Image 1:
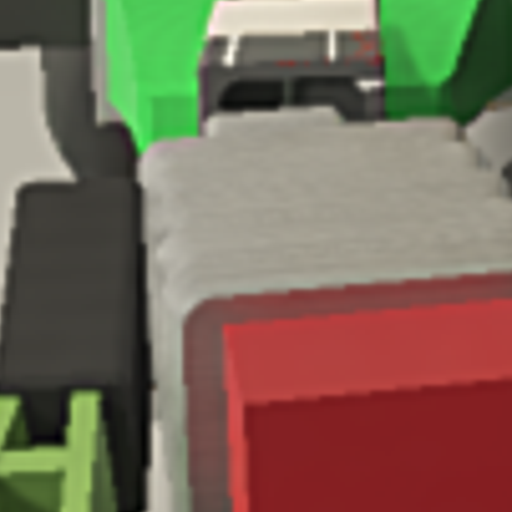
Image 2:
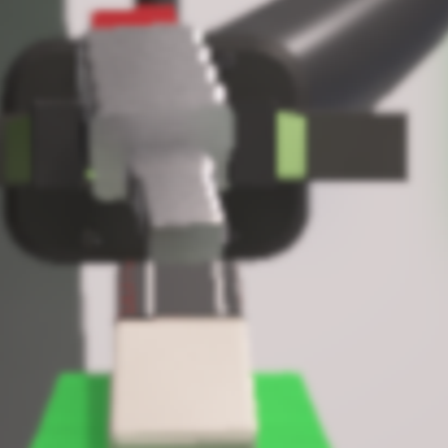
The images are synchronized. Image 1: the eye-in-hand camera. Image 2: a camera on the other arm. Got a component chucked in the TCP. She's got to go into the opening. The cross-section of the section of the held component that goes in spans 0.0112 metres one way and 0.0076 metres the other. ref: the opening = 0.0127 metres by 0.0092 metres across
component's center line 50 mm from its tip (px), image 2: (144, 86)
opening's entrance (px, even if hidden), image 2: (178, 299)
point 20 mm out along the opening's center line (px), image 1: (288, 186)

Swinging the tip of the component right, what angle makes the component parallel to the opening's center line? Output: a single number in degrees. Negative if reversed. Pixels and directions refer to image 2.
-7

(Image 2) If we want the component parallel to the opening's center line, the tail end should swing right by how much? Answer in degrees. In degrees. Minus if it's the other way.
7
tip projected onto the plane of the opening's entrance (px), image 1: (276, 121)
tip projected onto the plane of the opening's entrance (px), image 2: (188, 294)
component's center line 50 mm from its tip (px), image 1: (356, 353)
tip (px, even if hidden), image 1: (273, 154)

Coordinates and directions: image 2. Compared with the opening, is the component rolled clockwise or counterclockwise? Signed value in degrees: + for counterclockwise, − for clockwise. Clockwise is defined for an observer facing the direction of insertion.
0

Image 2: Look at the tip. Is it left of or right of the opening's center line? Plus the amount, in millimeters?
right, 1 mm

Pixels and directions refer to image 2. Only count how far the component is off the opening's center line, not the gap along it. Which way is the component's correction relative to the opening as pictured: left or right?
Left
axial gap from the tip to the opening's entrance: 12 mm
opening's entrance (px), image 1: (293, 128)
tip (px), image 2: (185, 243)
